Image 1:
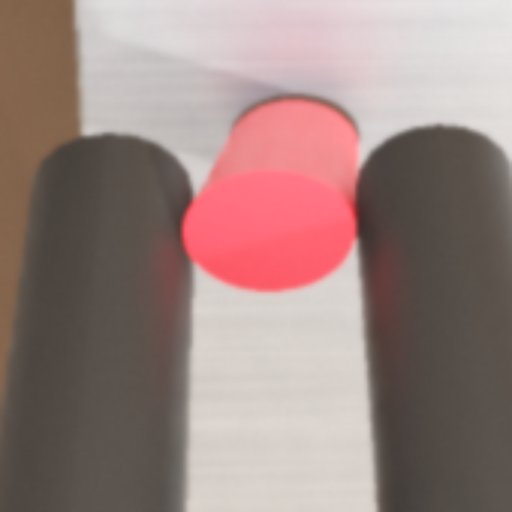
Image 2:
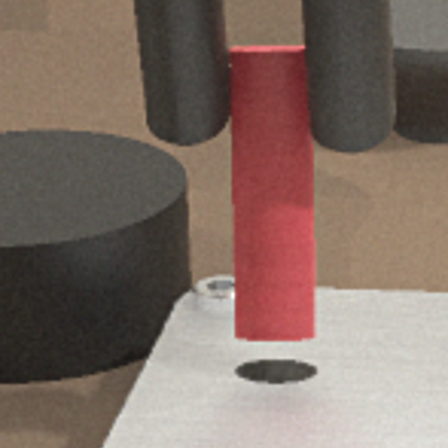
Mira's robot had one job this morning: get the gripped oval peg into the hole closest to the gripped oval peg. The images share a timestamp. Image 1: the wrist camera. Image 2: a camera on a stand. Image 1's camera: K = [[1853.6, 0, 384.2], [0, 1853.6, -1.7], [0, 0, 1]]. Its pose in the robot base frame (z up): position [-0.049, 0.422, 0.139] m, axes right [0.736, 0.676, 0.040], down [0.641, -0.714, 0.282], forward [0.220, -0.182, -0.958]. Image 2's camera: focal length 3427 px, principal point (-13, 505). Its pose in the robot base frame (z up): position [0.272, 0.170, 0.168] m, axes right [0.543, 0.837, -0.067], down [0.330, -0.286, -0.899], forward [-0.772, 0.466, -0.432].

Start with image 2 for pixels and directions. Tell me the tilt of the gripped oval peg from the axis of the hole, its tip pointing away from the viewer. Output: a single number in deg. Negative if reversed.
-13

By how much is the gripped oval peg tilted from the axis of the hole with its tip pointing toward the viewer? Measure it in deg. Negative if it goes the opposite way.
13

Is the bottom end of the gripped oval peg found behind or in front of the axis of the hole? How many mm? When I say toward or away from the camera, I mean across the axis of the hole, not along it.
0.8 mm behind

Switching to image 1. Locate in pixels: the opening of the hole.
(294, 138)

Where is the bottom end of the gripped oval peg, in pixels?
(293, 146)

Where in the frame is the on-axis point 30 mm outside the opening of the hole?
(291, 320)

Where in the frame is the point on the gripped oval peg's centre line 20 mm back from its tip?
(280, 192)

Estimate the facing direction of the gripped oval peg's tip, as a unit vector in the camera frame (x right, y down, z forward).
[-0.01, -0.06, 1.00]

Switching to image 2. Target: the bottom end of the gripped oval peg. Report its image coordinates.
(275, 336)

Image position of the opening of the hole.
(276, 371)

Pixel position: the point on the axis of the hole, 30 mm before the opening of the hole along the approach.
(267, 122)

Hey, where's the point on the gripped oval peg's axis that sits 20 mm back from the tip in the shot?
(272, 161)

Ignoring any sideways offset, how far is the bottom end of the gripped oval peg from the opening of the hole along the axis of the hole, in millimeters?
3.9 mm

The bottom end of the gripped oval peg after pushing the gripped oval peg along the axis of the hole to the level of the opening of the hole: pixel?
(276, 368)

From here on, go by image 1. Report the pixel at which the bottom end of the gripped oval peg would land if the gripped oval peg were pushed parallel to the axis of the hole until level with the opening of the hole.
(293, 127)

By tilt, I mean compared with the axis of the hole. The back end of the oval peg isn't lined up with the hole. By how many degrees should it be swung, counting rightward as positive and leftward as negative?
+2°

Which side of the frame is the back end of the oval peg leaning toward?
Left
